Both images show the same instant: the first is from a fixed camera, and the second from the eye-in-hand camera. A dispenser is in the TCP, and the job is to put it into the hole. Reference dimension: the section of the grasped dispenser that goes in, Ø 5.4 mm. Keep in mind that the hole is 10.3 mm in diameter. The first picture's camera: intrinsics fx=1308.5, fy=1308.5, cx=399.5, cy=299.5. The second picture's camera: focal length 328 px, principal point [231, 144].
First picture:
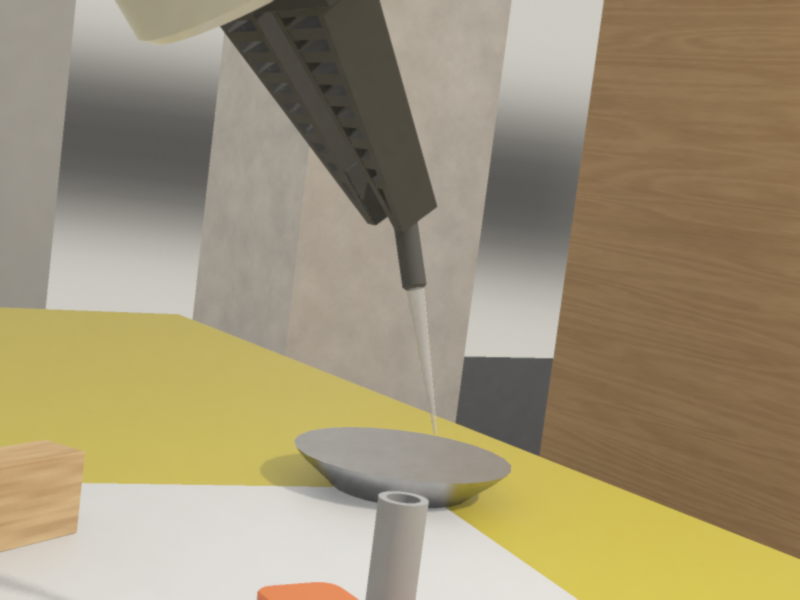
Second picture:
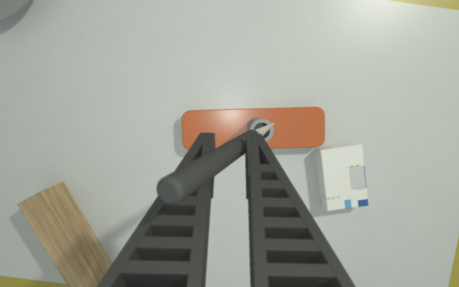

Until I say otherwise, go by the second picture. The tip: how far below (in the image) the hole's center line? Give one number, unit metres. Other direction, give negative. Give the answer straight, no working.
-0.005

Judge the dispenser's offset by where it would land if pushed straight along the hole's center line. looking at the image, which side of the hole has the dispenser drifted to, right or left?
right

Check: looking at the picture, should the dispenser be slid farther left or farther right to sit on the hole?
Farther left

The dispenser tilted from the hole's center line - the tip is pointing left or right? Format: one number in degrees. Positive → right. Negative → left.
19.3

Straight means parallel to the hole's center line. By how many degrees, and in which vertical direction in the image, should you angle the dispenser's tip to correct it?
5.9° down
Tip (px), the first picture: [435, 433]
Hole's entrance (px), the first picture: [403, 498]
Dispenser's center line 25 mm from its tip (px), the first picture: [423, 348]
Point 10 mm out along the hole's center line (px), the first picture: [407, 465]
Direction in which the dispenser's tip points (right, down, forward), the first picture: [0.14, 0.98, -0.13]
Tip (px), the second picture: [273, 123]
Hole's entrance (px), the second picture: [261, 130]
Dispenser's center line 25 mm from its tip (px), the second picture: [262, 130]
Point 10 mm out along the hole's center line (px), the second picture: [263, 131]
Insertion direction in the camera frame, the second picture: [0.00, -0.10, 1.00]
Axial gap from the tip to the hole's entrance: 0.021 m
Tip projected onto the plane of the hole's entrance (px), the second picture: [269, 122]
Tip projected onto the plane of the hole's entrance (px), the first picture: [426, 502]

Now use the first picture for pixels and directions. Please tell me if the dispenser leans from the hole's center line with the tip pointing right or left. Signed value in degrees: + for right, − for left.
15.5

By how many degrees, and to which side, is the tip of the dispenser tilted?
15.5° to the right
